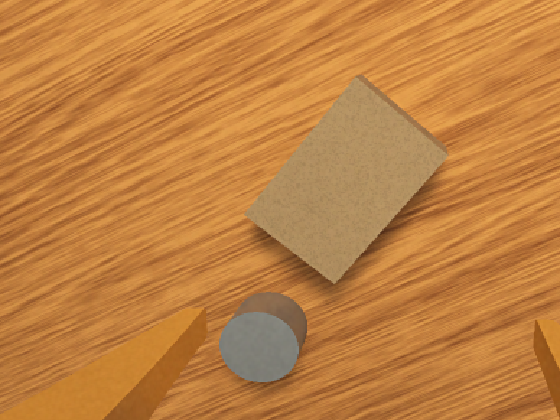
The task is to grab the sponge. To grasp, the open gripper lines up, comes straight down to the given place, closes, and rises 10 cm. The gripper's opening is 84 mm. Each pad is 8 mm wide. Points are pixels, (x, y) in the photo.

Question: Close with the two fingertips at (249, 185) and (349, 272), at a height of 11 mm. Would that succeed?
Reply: Yes
